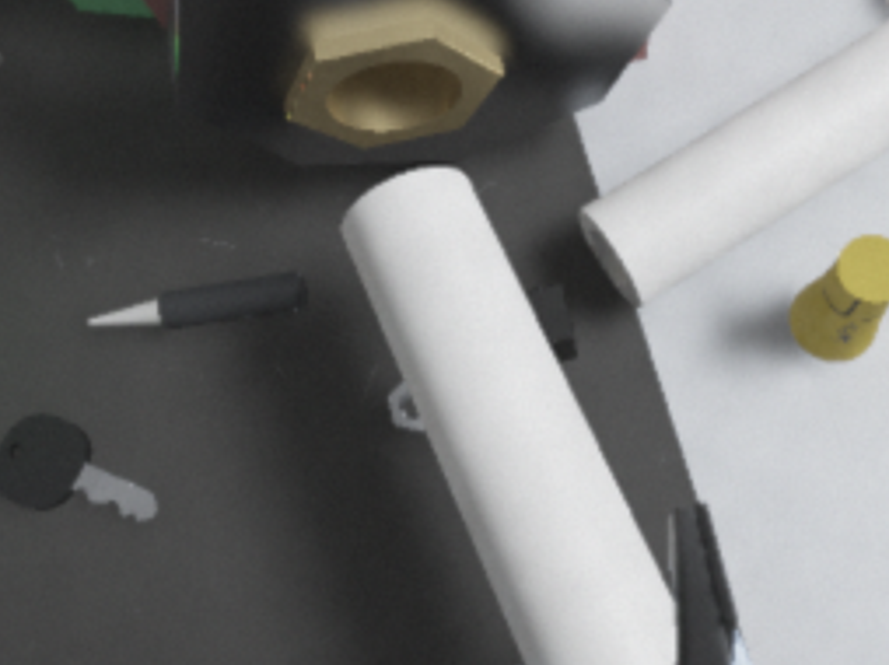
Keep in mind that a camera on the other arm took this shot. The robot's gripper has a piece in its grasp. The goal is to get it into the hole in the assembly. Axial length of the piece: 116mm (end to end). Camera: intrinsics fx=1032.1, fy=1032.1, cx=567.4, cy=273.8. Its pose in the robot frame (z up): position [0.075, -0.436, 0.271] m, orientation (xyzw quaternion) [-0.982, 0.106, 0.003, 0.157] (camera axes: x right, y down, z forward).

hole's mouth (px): (395,97)

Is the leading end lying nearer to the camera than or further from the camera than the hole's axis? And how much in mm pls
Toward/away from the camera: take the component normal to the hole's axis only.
2.2 mm nearer

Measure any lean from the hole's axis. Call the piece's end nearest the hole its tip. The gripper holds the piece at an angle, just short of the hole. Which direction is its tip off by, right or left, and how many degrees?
Left, 13 degrees

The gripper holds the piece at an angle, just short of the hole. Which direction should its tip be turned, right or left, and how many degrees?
Right, 13 degrees
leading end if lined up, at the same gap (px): (416,211)
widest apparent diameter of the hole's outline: 136 px
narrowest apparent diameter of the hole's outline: 67 px

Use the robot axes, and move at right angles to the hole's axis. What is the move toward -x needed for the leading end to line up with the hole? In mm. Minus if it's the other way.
-1.7

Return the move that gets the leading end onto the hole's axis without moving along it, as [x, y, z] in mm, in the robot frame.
[1.7, 0.0, -2.4]
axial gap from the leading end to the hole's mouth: 29.3 mm

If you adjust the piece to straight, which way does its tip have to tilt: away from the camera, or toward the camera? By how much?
Toward the camera, 4 degrees
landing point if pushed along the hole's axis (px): (386,94)
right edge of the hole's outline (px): (462,87)
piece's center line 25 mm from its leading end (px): (449,304)

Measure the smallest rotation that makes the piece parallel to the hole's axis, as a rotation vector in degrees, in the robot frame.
[3, 0, -13]

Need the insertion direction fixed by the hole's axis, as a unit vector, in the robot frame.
[0.00, 1.00, 0.00]
